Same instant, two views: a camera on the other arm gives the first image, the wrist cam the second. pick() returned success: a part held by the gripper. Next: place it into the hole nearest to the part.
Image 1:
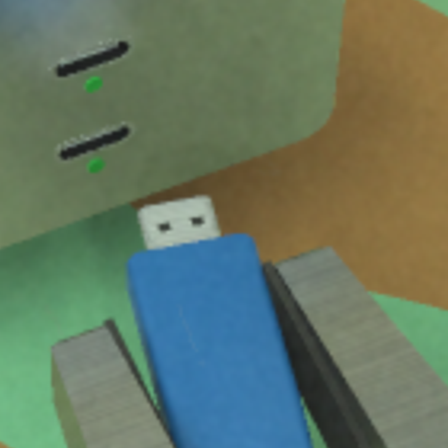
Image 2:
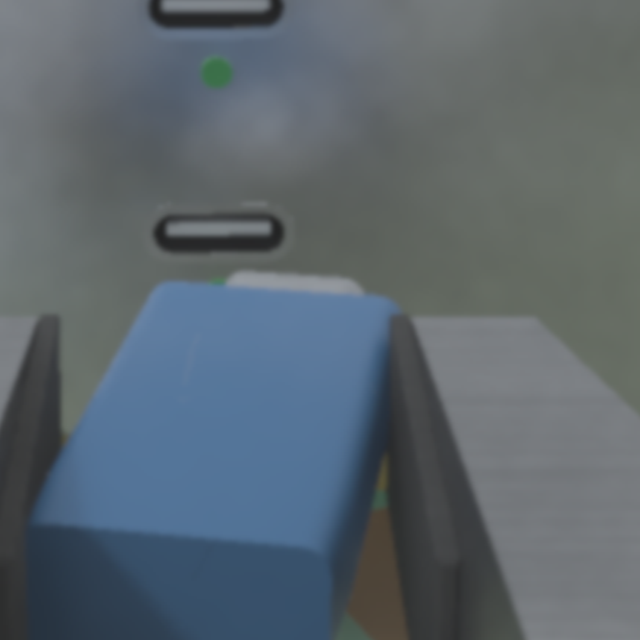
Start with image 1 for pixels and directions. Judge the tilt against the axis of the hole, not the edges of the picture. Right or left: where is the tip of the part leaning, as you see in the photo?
right
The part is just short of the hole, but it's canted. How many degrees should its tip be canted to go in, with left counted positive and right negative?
+10°
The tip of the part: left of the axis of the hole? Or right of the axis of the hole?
Right
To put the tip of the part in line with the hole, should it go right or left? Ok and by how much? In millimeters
5 mm left
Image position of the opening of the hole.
x=94, y=142
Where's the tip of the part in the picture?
x=173, y=206
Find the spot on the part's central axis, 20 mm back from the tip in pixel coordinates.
x=216, y=358
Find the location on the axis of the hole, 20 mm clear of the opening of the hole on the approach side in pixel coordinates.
x=166, y=281
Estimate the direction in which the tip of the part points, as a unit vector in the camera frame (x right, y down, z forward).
[-0.21, -0.87, 0.45]
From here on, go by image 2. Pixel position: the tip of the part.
x=294, y=293
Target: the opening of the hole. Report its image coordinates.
x=219, y=233
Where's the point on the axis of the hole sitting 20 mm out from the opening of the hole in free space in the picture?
x=218, y=362
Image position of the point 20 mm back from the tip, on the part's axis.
x=235, y=444
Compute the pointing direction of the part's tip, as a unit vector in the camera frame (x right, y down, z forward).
[0.18, -0.29, 0.94]
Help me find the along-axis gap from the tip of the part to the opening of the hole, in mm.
12
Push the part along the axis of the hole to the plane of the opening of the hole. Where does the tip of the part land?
x=289, y=222
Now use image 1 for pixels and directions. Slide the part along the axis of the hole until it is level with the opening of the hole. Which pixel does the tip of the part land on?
x=132, y=125
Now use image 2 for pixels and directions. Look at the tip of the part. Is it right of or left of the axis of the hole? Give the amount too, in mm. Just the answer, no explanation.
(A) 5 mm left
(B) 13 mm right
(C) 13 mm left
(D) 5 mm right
D
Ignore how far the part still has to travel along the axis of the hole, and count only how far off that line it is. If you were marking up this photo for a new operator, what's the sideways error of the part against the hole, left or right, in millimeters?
Right, 5 mm
